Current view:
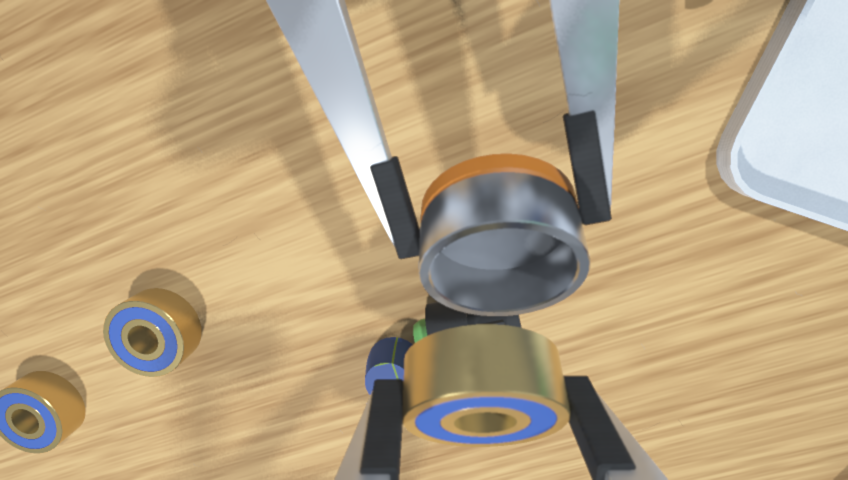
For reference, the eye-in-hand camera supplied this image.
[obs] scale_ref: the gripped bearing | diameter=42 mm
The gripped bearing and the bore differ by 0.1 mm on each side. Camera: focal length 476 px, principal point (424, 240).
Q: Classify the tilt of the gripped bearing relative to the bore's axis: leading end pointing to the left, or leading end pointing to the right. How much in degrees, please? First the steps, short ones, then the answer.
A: Leading end at (480, 361)
10 mm back along its center line: (483, 397)
If it were straight, that would be at (482, 398)
The difference has a component of 1.0 px to the right
At about 3.84 px/mm, that's 1.0 / 3.84 = 0.3 mm
Its back end leans asin(0.3 / 10) = 2° that way, so its leading end points to the left
So: 2 degrees left
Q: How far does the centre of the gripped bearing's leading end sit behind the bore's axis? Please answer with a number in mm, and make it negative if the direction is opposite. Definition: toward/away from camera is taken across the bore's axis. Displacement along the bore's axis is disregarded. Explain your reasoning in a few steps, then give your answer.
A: Leading end at (480, 361), bore at (502, 275)
Gap along the axis ≈ 23.3 mm
Pushed straight in, it lands at (477, 289)
Its miss has a component of 12.8 px away from the viewer
Scale that way ≈ 1.82 px/mm
Offset = 12.8 / 1.82 = 7.0 mm
So: 7.0
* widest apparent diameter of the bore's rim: 147 px
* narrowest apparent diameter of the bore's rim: 81 px
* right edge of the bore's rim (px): (577, 271)
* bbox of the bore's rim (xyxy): [430, 230, 577, 311]
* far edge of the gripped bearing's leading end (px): (484, 390)
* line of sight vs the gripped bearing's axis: 66 degrees
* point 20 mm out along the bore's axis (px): (508, 338)
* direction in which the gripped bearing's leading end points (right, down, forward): [0.01, -0.78, 0.63]
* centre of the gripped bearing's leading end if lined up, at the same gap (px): (509, 349)
